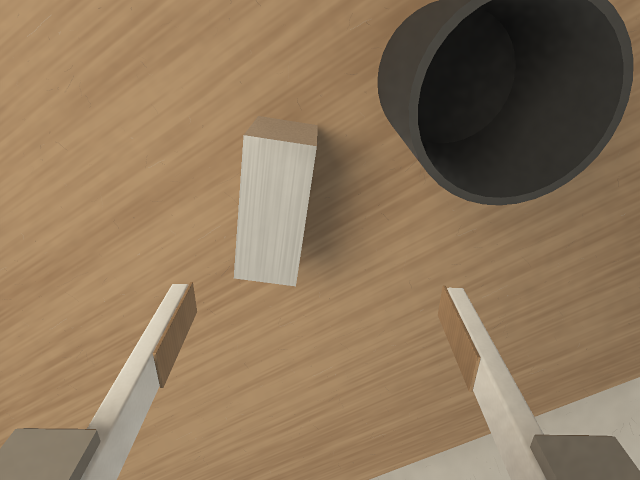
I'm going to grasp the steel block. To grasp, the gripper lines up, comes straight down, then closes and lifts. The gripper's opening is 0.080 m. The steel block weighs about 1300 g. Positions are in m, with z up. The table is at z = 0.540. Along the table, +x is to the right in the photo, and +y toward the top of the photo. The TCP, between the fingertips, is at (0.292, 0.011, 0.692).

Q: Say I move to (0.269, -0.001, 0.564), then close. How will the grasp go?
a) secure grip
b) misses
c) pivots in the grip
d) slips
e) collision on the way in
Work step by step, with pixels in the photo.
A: Open fingertips: (217, 195) and (346, 197)
Their height above the table: 0.024 m
Way in: clear.
The fingers overlap it by 0.030 m from their tips.
Width at the pads: 0.039 m
Once gripped, the pads press on it about 5° from head-on.
Weight: about 1300 g
Center of mass: (276, 199), 0.001 m horizontally from the middle of where it's gripped
The pads can hold that.
Answer: a
